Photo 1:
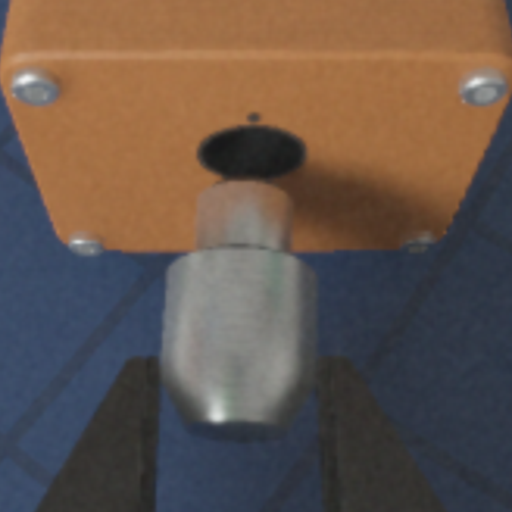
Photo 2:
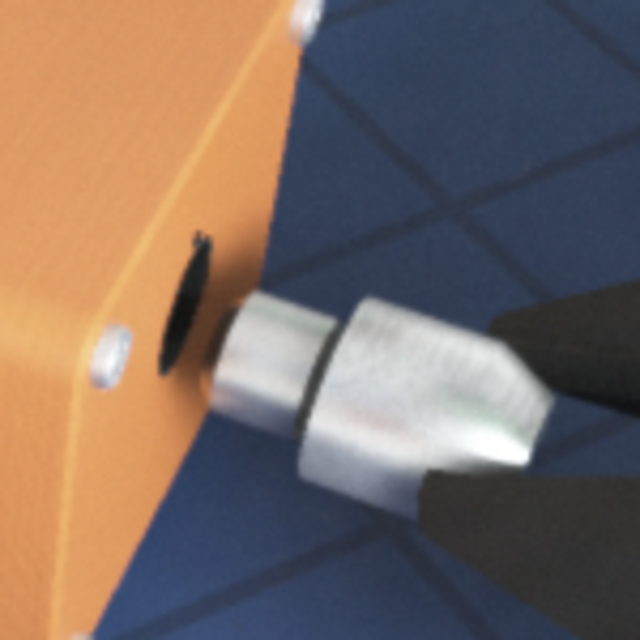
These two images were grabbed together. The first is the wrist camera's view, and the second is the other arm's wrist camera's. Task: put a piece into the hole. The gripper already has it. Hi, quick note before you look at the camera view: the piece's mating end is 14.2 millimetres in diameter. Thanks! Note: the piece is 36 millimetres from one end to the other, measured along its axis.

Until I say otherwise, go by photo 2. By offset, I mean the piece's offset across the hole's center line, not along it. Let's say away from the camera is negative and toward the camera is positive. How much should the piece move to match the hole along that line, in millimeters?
+1.5 mm

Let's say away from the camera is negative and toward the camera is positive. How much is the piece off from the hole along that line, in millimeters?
-1.5 mm

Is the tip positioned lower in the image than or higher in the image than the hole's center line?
Lower

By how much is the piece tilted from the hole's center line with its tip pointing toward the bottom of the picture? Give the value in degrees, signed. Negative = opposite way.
-2

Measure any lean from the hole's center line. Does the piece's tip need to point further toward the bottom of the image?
Yes

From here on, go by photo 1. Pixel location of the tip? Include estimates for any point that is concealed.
(245, 191)

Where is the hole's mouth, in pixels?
(252, 154)

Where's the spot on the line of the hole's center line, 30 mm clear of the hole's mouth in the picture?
(254, 348)

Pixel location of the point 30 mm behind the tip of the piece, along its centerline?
(237, 387)

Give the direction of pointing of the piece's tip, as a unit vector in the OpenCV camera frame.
[0.04, -0.84, 0.53]

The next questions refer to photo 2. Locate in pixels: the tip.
(217, 345)

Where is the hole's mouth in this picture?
(185, 306)

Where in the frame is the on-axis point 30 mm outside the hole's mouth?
(446, 391)

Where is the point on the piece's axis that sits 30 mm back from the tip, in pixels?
(476, 438)

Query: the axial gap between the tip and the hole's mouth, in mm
4.6 mm

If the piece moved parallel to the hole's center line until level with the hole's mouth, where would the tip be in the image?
(179, 332)

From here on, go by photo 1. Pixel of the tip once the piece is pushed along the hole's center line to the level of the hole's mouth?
(245, 164)

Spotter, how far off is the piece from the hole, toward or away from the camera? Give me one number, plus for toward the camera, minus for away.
-3.1 mm

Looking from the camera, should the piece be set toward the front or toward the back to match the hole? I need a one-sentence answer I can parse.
It should be set toward the front.

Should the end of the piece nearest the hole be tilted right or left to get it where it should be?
left
